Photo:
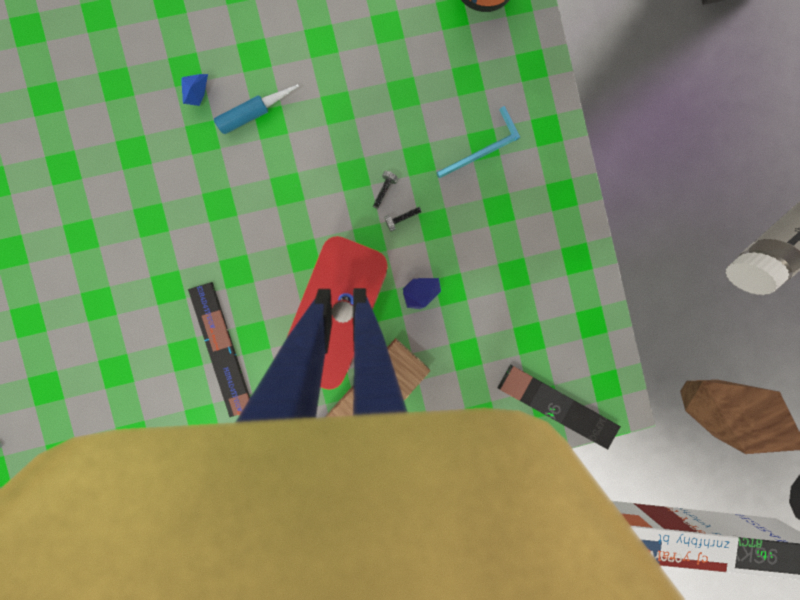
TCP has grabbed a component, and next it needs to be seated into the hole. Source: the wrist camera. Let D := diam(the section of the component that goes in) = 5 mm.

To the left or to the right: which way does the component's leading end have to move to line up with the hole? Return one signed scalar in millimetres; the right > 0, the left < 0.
0.5
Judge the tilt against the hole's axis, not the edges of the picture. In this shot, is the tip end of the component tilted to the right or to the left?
It's tilted to the left.
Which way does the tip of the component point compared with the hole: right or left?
Left
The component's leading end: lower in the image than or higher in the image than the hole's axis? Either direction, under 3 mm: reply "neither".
neither
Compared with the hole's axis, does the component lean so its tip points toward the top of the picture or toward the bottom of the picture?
up
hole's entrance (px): [345, 300]
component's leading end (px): [344, 299]
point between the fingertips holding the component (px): [342, 305]
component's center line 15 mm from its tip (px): [343, 306]
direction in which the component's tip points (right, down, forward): [-0.12, -0.24, 0.96]
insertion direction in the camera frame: [-0.04, -0.01, 1.00]
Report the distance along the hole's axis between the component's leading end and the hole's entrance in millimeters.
Unclear from nearly end-on: roughly 0 to 15 mm. A side view would settle it.
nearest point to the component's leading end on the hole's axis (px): [345, 300]
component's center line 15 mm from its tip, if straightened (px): [341, 300]
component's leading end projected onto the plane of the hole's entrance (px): [344, 299]
